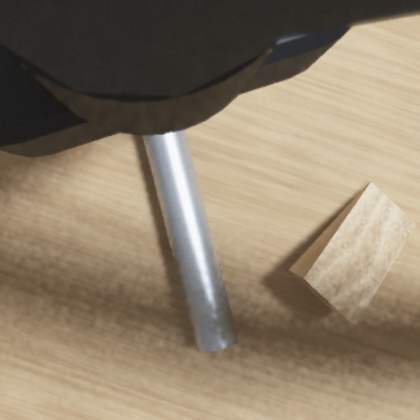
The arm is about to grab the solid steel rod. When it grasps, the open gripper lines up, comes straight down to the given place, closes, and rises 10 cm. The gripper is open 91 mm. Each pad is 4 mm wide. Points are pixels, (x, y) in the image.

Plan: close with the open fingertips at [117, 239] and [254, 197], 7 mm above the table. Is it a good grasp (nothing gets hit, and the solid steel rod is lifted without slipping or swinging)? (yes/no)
yes
